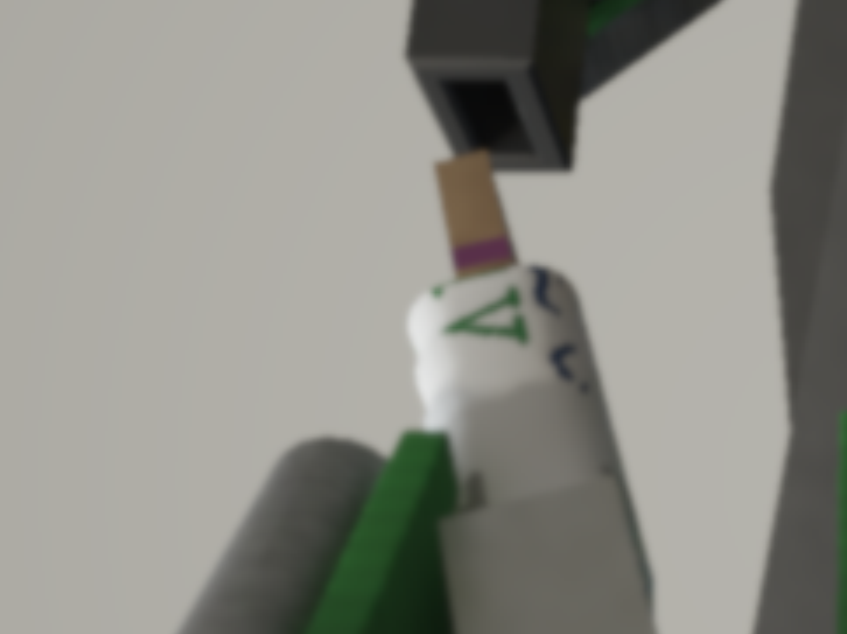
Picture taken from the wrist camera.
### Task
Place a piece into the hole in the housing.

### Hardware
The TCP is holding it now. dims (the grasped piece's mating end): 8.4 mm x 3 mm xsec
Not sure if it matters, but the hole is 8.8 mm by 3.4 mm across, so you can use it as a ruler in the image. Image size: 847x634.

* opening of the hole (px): [493, 123]
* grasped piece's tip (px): [477, 212]
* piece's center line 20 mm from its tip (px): [527, 446]
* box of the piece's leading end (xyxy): [434, 150, 517, 271]
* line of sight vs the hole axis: 60.1°
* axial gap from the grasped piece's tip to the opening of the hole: 0.67 cm
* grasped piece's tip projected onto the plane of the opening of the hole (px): [489, 110]
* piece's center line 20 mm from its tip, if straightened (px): [439, 542]

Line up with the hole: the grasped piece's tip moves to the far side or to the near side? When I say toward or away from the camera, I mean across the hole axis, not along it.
far side

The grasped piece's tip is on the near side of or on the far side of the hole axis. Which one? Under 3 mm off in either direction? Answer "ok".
ok

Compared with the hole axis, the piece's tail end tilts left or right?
right

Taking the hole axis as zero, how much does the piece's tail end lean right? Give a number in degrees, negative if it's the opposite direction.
10.8

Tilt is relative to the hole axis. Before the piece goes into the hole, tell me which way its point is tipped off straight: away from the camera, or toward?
Away

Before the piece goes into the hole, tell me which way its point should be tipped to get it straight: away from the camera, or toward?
Toward
